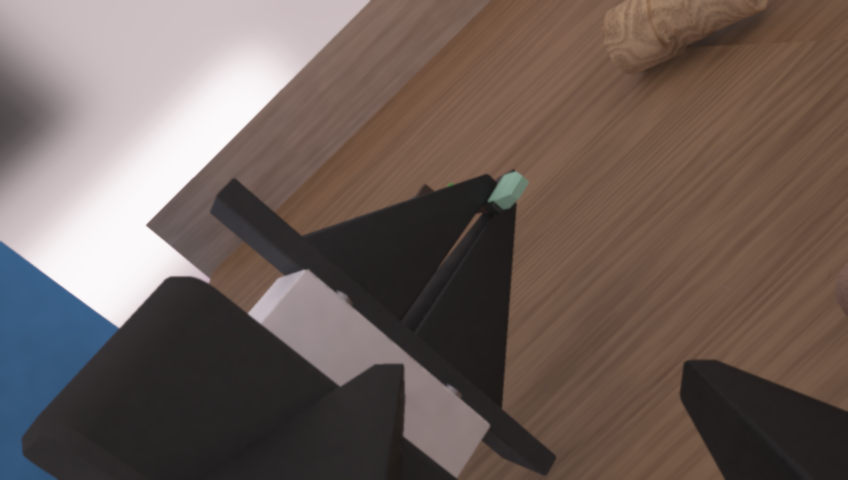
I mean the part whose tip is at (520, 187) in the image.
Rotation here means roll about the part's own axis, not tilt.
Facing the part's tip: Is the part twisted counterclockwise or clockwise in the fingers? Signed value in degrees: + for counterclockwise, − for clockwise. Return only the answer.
5
